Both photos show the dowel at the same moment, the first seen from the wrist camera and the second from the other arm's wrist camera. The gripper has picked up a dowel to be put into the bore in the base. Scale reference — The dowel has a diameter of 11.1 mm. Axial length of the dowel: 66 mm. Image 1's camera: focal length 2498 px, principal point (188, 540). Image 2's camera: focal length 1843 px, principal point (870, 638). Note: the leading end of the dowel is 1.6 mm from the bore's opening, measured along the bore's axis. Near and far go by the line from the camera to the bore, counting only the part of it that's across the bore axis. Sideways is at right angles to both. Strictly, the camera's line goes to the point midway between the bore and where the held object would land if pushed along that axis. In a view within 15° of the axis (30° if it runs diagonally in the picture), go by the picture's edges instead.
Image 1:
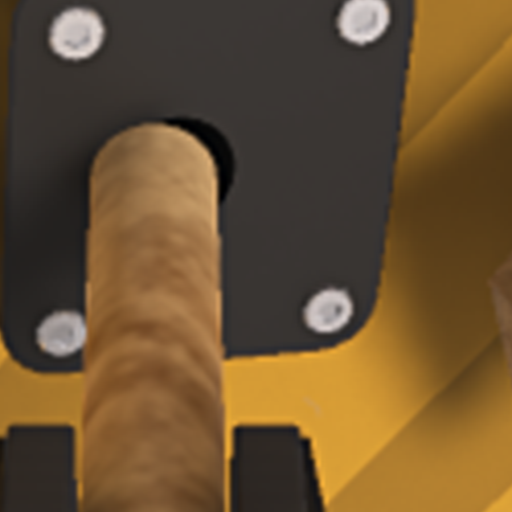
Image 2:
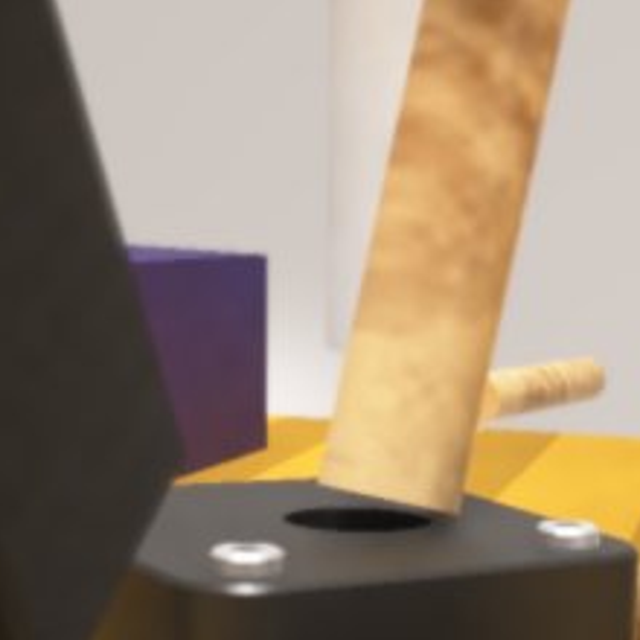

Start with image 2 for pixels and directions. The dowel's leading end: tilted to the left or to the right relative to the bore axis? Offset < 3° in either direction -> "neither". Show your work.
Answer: Leading end at (388, 499)
30 mm back along its center line: (469, 130)
If it were straight, that would be at (392, 109)
The difference has a component of 79.0 px to the right
At about 13.25 px/mm, that's 79.0 / 13.25 = 6.0 mm
Its tail end leans asin(6.0 / 30) = 12° that way, so its leading end points to the left
So: left
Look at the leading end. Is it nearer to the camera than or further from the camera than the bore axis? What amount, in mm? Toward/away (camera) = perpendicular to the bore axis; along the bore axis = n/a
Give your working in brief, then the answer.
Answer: Image 2: leading end at (388, 499), bore at (357, 519)
Image 1: leading end at (153, 179), bore at (174, 174)
Let g be the gap along the axis, d the offset away from image 2's camera, and s the offset to the right in image 2
s ≈ 2.3 mm
In image 2 it looks 1.7 mm out along the axis: 0.98 g + 0.18 d = 1.7
In image 1 it looks -1.8 mm across the axis (right is positive): -0.84 d - 0.54 s = -1.8
Solving: g = 1.6 mm, d = 0.7 mm
So: further, 0.7 mm
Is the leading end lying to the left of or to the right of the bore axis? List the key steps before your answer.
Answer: Leading end at (388, 499), bore at (357, 519)
Gap along the axis ≈ 1.6 mm
Pushed straight in, it lands at (388, 518)
Its miss has a component of 30.4 px to the right
Scale that way ≈ 13.01 px/mm
Offset = 30.4 / 13.01 = 2.3 mm
So: right
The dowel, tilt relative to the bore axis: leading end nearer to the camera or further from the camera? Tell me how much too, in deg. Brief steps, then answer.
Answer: If it were straight, the dowel would be seen about 81° from end-on
It's seen about 90° from end-on
Its tail end leans 90 - 81 = 9° further from the camera, so its leading end points nearer to the camera
So: nearer, 9°
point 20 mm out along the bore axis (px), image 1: (236, 288)
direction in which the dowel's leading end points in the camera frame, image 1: [-0.01, -0.63, 0.78]
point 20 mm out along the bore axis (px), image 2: (359, 262)
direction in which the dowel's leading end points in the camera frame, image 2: [-0.22, 0.98, 0.01]
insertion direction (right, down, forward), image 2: [-0.07, 0.97, 0.23]
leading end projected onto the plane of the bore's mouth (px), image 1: (149, 171)
